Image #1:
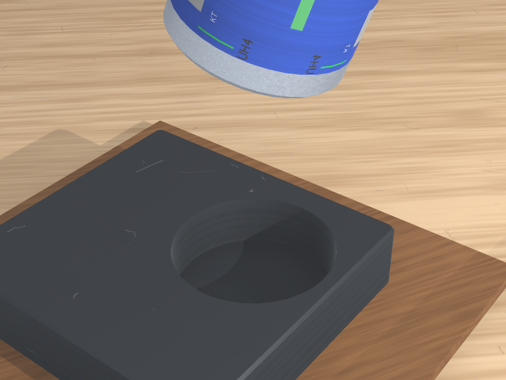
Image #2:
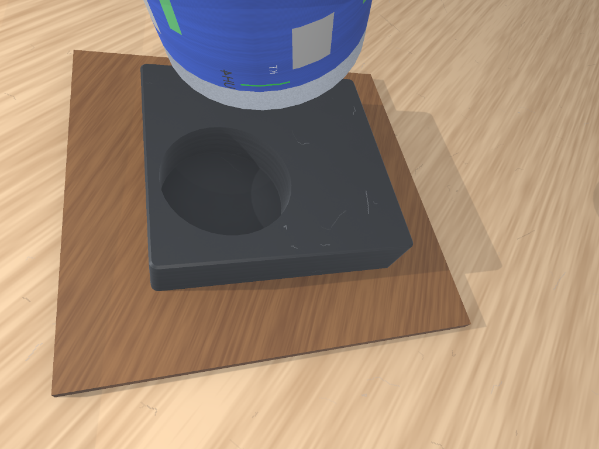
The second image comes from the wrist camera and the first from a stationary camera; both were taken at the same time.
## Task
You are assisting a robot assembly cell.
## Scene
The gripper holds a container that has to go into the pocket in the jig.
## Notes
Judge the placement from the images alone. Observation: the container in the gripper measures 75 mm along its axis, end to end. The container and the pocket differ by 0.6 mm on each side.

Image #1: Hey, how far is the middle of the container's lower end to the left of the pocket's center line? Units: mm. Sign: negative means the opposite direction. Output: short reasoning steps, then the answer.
Lower end at [253, 44], pocket at [253, 246]
Gap along the axis ≈ 75.1 mm
Pushed straight in, it lands at [255, 243]
Its miss has a component of 2.2 px to the right
Scale that way ≈ 2.88 px/mm
Offset = 2.2 / 2.88 = 0.8 mm
So: -0.8
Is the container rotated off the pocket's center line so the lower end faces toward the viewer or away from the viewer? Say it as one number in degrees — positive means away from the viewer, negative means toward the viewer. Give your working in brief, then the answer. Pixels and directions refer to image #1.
Lower end at [253, 44]
10 mm back along its center line: [264, 15]
If it were straight, that would be at [253, 12]
The difference has a component of 1.1 px toward the viewer
At about 1.38 px/mm, that's 1.1 / 1.38 = 0.8 mm
Its back end leans asin(0.8 / 10) = 5° that way, so its lower end points away from the viewer
So: +5
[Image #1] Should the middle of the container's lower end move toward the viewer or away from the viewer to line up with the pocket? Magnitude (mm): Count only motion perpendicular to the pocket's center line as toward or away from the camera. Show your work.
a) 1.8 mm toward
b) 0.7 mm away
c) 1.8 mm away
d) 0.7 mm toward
Image #1: lower end at [253, 44], pocket at [253, 246]
Image #2: lower end at [264, 29], pocket at [228, 177]
Let g be the gap along the axis, d the offset away from image #1's camera, and s the offset to the right in image #1
s ≈ 0.8 mm
In image #1 it looks 59.7 mm out along the axis: 0.78 g + 0.63 d = 59.7
In image #2 it looks 42.9 mm out along the axis: 0.59 g - 0.46 d - 0.66 s = 42.9
Solving: g = 75.0 mm, d = 1.8 mm
So: a
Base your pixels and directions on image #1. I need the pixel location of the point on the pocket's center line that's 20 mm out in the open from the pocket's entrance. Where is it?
[253, 199]
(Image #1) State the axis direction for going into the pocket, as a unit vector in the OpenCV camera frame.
[0.01, 0.82, 0.57]
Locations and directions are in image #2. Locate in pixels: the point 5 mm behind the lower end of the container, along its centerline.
[263, 15]
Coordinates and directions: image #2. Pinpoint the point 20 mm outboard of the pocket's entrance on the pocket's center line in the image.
[234, 148]
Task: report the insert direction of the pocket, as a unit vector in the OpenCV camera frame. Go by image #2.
[-0.27, 0.49, 0.83]
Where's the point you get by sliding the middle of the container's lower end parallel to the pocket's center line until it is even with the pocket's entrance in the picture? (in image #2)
[230, 181]
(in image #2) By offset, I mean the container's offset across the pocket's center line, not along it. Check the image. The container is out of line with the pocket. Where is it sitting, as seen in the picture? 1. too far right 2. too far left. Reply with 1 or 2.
1
